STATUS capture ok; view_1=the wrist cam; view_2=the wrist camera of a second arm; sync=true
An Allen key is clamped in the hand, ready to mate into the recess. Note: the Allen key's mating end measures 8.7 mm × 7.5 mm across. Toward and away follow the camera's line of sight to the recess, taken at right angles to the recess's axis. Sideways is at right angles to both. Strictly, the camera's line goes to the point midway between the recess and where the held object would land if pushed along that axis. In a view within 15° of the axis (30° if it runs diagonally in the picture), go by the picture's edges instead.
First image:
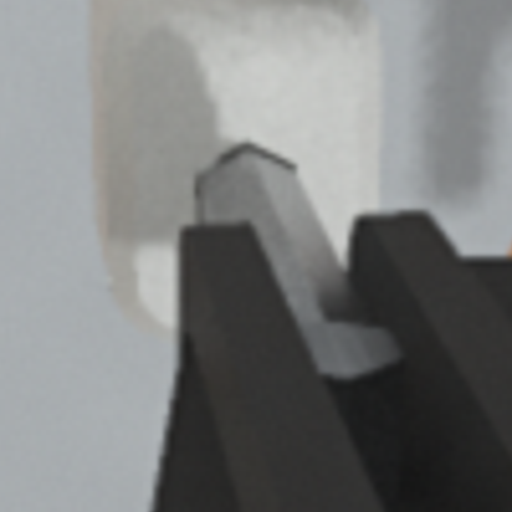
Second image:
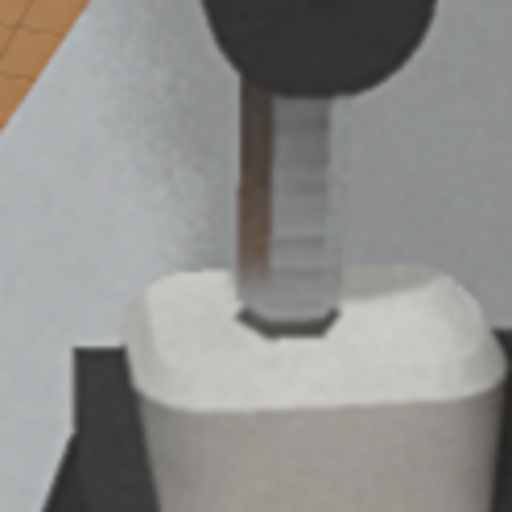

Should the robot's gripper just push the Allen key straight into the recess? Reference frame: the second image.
Yes. It's lined up and straight, so guide it straight in.
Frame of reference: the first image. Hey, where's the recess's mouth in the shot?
(246, 194)
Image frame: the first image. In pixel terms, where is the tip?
(248, 199)
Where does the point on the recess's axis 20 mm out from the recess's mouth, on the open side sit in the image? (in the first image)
(286, 293)
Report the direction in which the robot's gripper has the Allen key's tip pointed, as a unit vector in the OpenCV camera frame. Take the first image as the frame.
[-0.02, -0.20, 0.98]
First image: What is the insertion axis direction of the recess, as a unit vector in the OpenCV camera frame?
[-0.02, -0.20, 0.98]
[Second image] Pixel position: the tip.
(288, 303)
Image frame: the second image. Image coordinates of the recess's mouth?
(288, 315)
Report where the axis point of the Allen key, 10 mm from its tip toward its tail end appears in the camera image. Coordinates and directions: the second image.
(292, 191)
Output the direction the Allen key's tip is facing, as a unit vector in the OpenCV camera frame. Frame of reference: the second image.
[0.02, 0.93, 0.36]
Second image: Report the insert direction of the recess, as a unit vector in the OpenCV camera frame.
[0.02, 0.93, 0.36]
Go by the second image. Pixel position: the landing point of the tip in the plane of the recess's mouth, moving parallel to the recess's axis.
(288, 315)
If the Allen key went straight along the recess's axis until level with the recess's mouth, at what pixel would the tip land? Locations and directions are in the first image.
(246, 194)
